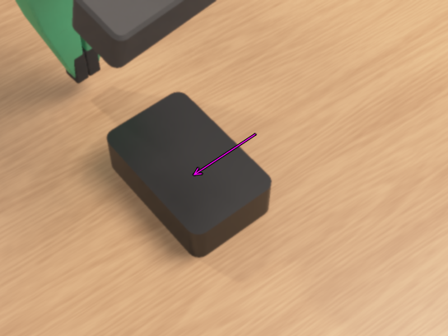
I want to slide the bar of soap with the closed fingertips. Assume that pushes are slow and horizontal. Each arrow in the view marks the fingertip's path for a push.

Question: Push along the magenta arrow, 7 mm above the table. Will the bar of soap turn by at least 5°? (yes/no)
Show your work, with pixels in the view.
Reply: The push goes from [255, 134] to [194, 174].
In the view, it goes mostly left.
The center of mass is at [188, 171]. Projected to the push's height, it's at [188, 177].
The push's line passes through the center of mass.
Pushing left, through the center of mass, slides it with almost no turn.
Answer: no
